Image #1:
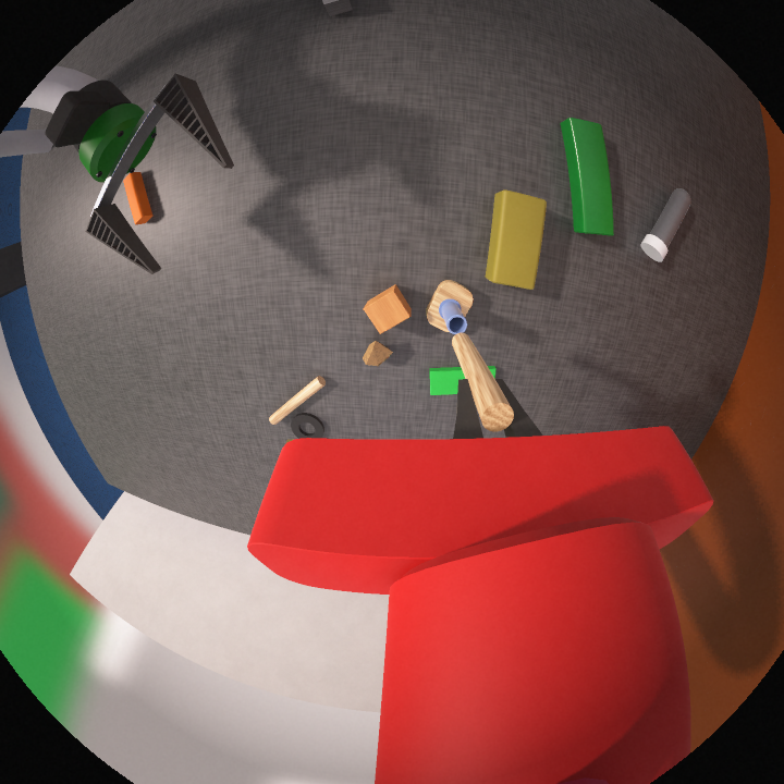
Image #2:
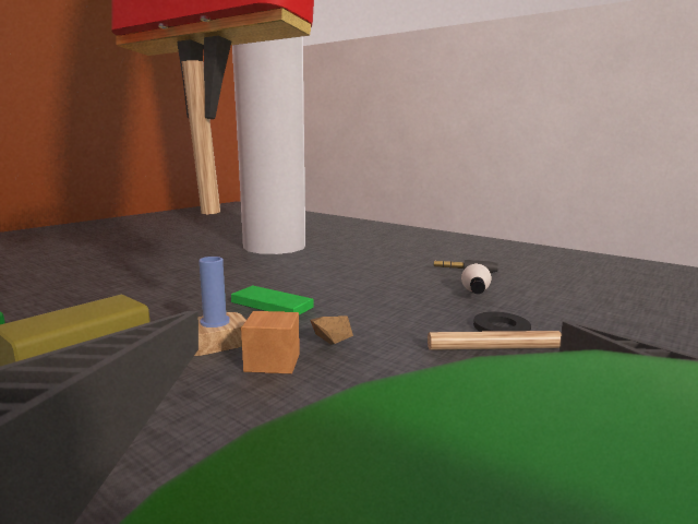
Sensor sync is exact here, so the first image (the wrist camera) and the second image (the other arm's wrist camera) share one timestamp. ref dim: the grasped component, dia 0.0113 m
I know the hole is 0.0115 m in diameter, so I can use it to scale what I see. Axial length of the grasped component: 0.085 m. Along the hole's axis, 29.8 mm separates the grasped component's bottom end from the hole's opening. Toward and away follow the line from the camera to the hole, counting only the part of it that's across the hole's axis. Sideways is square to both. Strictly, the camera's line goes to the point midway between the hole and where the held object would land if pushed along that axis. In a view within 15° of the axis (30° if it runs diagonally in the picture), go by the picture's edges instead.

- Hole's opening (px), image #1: (457, 325)
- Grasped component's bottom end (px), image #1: (461, 341)
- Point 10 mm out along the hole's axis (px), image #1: (459, 329)
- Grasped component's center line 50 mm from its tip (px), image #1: (478, 375)
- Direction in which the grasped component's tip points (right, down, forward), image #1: [0.07, -0.45, 0.89]
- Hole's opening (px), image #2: (210, 259)
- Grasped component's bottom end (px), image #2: (210, 212)
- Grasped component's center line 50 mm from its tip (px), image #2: (200, 126)
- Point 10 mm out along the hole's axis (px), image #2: (209, 243)
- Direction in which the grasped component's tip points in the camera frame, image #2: [0.03, 0.95, 0.32]
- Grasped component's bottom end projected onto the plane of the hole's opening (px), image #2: (214, 259)
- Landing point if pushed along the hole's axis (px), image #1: (454, 326)
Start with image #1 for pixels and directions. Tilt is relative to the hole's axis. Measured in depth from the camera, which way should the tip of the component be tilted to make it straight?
Toward the camera
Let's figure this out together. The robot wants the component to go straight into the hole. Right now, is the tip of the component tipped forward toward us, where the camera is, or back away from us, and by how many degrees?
Back away from us, 4 degrees.
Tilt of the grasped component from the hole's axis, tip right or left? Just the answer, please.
Left
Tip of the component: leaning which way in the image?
Left
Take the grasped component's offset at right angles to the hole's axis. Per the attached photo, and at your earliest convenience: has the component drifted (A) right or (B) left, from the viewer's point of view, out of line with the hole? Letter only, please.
B
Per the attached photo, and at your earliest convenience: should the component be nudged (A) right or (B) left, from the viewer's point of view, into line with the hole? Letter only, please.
A
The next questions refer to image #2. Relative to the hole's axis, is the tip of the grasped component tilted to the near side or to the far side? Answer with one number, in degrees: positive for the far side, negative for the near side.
3
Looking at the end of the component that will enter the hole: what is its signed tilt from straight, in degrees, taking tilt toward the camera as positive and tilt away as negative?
-3°
